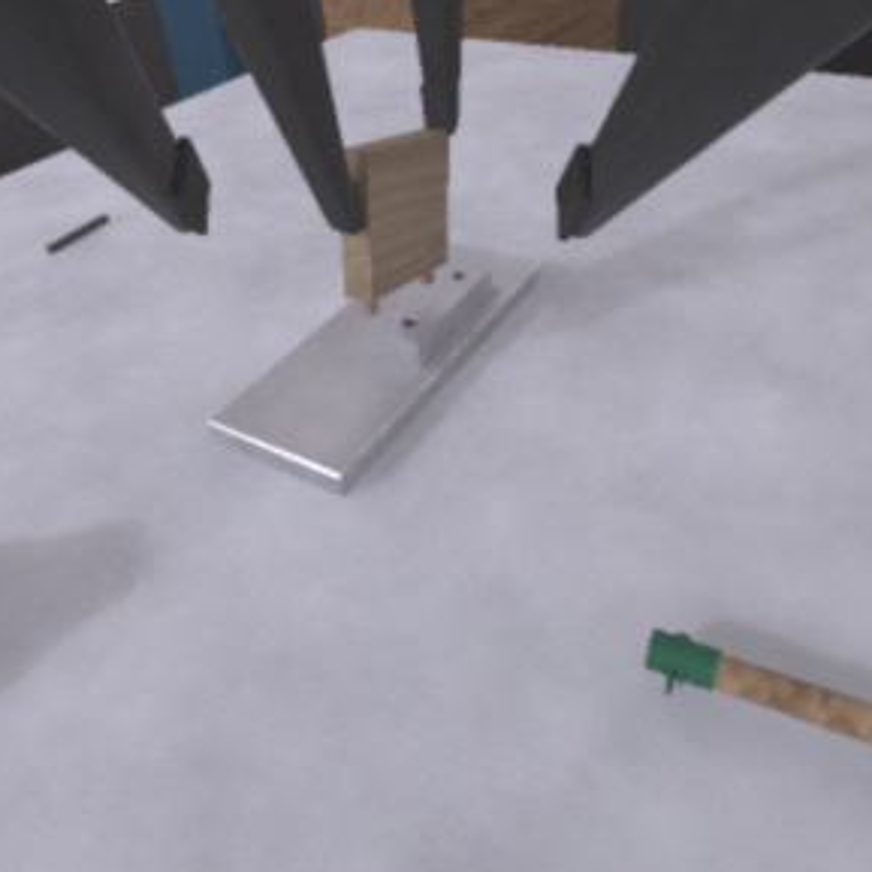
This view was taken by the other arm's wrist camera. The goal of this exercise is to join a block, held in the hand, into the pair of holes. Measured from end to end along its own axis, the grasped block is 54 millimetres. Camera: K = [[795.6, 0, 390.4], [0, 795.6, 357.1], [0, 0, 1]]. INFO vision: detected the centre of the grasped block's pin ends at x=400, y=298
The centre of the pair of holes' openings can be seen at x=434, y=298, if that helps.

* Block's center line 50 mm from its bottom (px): x=396, y=150
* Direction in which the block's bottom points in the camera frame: [0.03, 0.92, 0.40]
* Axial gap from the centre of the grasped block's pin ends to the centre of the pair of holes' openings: 12.7 mm
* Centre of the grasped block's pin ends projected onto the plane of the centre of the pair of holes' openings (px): x=403, y=328
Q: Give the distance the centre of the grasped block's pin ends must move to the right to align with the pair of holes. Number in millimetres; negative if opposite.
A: 12.4
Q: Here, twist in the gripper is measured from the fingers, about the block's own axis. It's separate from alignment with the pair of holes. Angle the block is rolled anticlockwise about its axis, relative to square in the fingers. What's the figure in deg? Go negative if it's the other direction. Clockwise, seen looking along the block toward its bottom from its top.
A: 2.9
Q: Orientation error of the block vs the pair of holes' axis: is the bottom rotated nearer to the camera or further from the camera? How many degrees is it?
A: Nearer, 12.7°
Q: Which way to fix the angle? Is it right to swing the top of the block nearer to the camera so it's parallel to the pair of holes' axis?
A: Yes
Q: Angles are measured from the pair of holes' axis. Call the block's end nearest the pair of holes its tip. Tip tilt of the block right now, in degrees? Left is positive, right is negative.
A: +4.3°
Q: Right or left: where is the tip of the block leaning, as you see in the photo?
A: left
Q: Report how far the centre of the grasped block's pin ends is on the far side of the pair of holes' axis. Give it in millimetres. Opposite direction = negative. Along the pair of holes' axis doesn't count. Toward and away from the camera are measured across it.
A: -18.0
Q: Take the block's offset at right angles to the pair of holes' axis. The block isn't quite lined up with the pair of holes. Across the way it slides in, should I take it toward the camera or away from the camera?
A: away
